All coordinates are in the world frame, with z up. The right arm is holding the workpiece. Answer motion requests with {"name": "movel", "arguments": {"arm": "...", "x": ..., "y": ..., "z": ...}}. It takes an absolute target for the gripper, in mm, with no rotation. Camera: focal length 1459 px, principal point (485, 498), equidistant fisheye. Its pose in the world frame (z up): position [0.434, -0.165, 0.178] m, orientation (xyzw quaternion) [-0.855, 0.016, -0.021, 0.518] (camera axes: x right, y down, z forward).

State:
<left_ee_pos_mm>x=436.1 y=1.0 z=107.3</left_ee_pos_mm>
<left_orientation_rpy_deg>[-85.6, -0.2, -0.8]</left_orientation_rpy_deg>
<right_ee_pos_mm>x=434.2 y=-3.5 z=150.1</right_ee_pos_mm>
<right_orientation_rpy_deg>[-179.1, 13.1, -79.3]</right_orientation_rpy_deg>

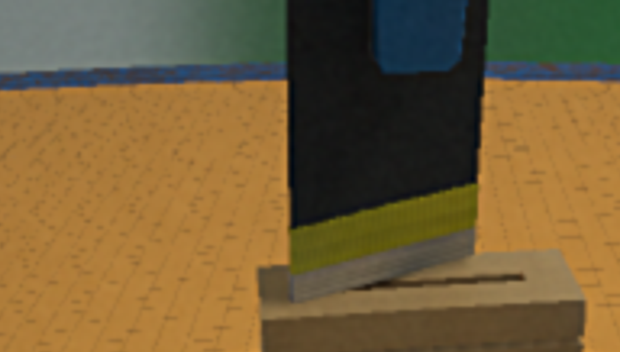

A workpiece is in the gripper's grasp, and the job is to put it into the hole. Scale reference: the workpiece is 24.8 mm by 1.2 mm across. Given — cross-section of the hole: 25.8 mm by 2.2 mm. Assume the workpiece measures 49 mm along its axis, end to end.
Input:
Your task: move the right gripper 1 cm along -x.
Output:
{"name": "movel", "arguments": {"arm": "right", "x": 424.2, "y": -3.5, "z": 150.1}}
